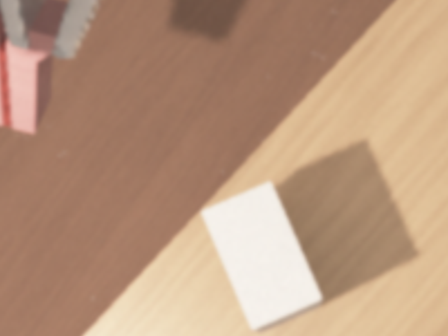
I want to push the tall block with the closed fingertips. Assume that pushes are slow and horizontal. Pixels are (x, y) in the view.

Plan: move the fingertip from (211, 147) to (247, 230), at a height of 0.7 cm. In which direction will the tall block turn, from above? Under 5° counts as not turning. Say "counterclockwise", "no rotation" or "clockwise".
no rotation

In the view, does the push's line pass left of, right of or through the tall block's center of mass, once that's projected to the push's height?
Through it

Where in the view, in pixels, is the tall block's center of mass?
(265, 263)

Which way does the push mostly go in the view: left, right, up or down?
down
